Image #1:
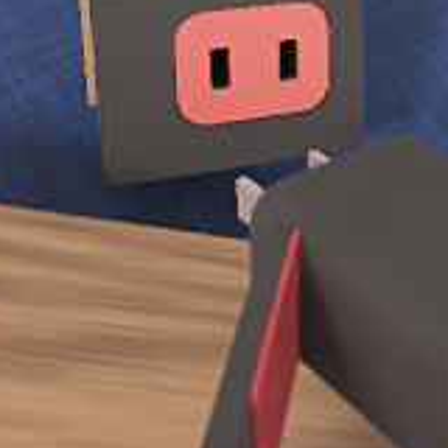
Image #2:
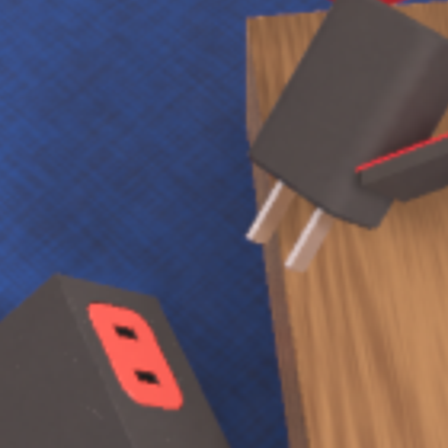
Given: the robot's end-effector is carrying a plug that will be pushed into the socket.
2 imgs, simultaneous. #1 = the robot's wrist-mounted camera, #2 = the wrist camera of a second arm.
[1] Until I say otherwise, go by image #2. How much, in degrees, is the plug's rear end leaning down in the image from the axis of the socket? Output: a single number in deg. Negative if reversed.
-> -20
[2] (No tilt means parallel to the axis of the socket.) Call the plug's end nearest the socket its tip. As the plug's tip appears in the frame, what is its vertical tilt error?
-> Tip tilted down
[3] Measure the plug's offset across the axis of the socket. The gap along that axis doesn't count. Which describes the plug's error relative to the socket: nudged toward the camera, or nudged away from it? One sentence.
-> It's nudged toward the camera.
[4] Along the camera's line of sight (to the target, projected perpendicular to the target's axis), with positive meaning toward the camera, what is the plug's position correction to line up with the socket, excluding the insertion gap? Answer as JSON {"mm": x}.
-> {"mm": -2.0}
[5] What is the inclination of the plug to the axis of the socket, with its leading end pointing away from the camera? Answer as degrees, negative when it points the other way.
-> -10
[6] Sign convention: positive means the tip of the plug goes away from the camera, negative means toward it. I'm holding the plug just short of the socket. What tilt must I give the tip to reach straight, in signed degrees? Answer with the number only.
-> 10
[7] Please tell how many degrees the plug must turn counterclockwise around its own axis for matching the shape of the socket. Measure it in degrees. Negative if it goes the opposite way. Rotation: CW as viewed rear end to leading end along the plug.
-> 0
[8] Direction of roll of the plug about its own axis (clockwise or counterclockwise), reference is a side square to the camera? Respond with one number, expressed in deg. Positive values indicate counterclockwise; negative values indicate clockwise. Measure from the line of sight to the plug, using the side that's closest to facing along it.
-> -34
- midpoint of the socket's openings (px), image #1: (254, 64)
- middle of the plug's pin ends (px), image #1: (276, 181)
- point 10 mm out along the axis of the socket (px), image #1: (263, 87)
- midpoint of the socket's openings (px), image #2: (136, 354)
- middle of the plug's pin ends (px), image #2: (274, 255)
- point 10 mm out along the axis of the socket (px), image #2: (166, 329)
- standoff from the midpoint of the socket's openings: 43.2 mm
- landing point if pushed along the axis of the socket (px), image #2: (141, 367)
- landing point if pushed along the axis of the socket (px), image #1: (235, 65)
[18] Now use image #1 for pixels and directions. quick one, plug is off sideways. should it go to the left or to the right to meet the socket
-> to the right
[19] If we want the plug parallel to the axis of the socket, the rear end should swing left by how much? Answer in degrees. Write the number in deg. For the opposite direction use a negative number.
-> 21
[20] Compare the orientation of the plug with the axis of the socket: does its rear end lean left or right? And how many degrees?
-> 21° right
